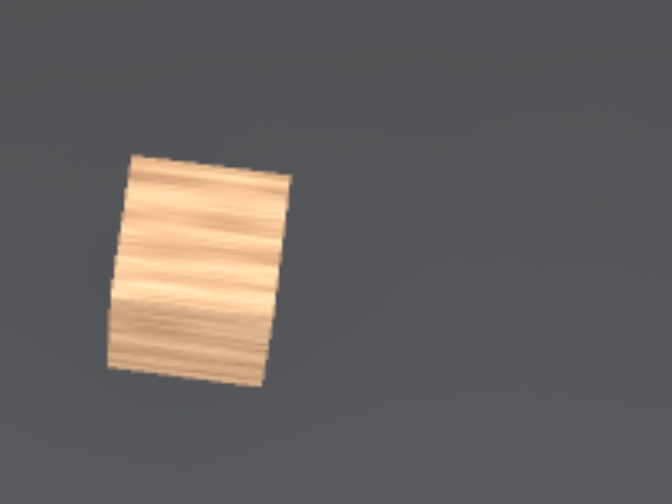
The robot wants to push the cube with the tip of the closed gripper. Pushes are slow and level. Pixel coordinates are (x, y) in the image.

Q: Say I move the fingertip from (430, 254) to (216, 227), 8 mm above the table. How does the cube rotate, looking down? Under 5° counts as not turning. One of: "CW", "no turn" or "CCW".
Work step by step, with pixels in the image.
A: In the image, it goes mostly left.
The center of mass is at (197, 272). Projected to the push's height, it's at (195, 292).
The push's line passes above the center of mass.
Pushing left, above the center of mass, turns it counterclockwise.
Answer: CCW
